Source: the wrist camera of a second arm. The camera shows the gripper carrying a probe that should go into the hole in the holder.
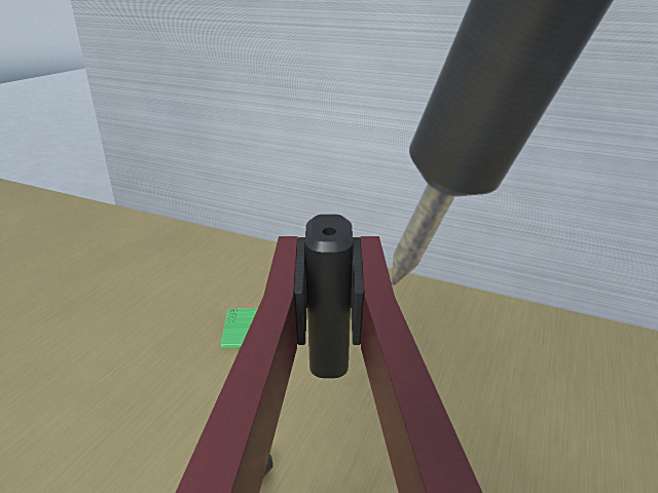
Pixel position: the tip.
(393, 283)
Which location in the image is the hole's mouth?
(329, 231)
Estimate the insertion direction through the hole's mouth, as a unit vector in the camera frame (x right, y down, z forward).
[0.00, 0.81, 0.59]
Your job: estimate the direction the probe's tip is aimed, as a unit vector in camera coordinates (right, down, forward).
[-0.23, 0.68, 0.70]
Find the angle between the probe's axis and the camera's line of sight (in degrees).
45
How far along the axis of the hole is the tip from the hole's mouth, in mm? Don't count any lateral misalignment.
36.1 mm
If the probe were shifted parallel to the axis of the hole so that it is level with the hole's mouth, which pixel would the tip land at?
(376, 448)
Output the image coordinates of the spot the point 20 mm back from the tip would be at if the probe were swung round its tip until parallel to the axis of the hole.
(409, 129)
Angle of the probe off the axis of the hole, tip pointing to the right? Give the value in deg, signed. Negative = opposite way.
-14
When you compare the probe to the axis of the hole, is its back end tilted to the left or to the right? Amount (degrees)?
14° right
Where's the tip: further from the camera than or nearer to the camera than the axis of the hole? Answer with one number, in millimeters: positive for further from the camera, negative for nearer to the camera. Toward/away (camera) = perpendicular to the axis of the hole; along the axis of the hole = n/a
-63.3
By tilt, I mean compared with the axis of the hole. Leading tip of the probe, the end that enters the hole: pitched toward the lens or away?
Away
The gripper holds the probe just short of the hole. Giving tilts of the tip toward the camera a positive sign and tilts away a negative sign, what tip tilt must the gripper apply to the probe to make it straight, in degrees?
+9°
